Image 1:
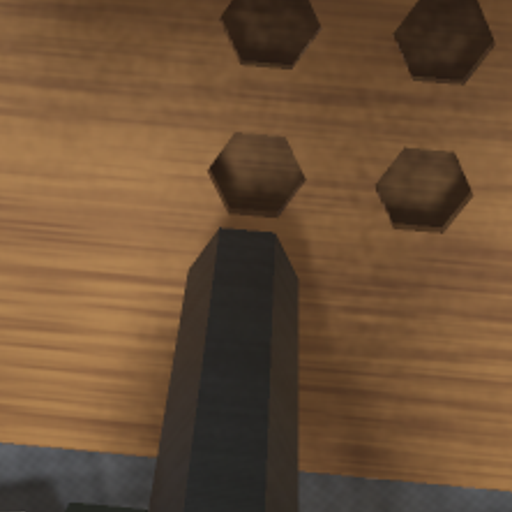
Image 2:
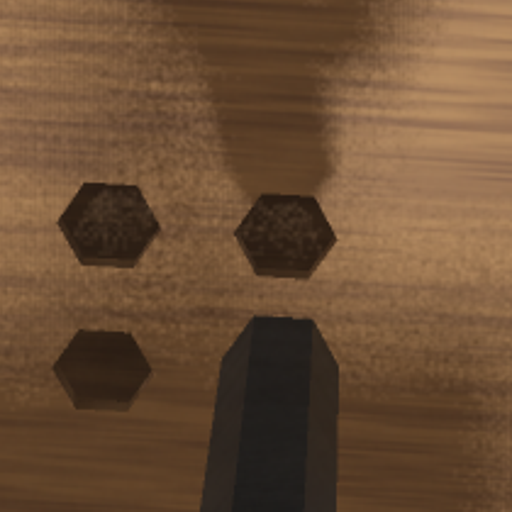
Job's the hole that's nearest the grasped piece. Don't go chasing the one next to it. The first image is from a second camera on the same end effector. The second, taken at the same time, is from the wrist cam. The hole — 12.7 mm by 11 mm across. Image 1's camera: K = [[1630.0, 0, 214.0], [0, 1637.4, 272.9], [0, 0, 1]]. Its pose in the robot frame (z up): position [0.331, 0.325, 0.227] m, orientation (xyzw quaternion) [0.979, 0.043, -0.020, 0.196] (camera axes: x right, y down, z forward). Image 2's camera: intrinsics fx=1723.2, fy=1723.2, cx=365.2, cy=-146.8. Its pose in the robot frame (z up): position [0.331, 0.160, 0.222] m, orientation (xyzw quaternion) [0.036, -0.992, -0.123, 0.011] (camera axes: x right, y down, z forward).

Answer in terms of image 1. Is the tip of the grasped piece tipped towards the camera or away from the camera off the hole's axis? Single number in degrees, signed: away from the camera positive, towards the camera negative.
0

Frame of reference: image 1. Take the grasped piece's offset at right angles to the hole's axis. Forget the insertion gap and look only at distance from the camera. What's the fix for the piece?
Move it toward the camera.
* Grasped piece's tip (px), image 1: (243, 275)
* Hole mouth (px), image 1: (256, 175)
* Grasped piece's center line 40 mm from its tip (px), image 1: (229, 448)
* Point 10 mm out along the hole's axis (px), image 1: (253, 202)
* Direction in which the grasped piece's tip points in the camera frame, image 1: [0.05, -0.38, 0.92]
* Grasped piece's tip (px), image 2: (280, 362)
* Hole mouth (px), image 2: (285, 236)
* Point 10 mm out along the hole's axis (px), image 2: (282, 276)
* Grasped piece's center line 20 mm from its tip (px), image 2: (271, 478)
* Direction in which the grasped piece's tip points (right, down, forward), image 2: [-0.01, -0.25, 0.97]
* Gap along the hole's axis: 30.5 mm
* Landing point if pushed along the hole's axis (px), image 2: (289, 229)
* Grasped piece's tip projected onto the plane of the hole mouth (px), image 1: (252, 182)

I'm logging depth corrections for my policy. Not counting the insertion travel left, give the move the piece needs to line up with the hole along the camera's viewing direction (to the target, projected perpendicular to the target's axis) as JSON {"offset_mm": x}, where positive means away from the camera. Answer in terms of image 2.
{"offset_mm": 1.0}

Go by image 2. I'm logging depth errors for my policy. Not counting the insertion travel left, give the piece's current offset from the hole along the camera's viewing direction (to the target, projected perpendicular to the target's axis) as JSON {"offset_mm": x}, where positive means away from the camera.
{"offset_mm": -1.0}
